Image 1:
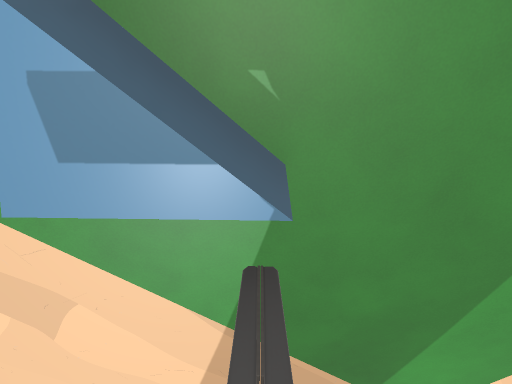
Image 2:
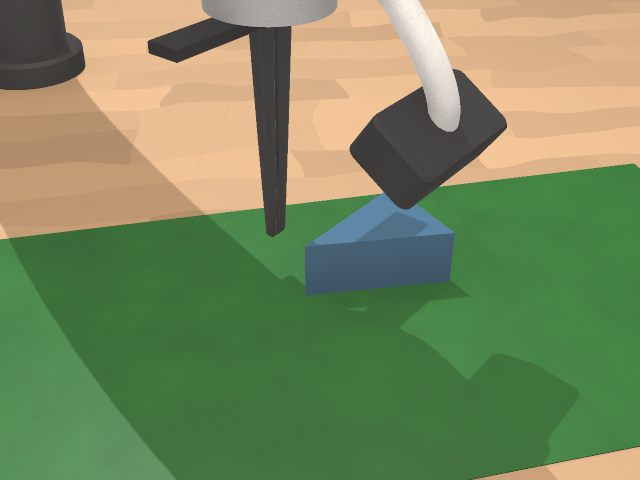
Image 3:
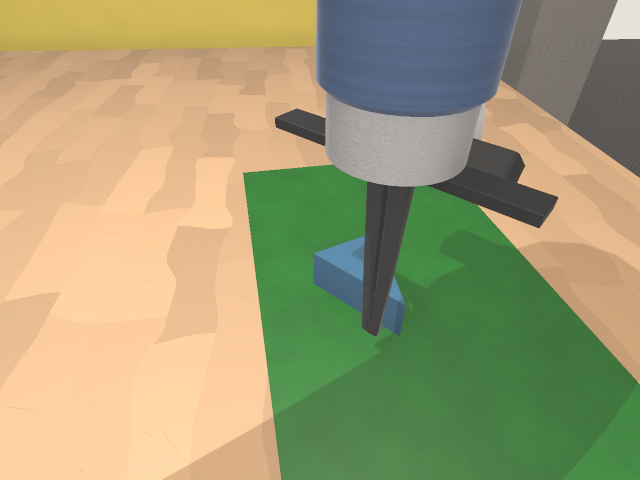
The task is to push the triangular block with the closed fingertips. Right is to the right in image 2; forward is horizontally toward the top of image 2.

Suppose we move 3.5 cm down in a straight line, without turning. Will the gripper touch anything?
Yes
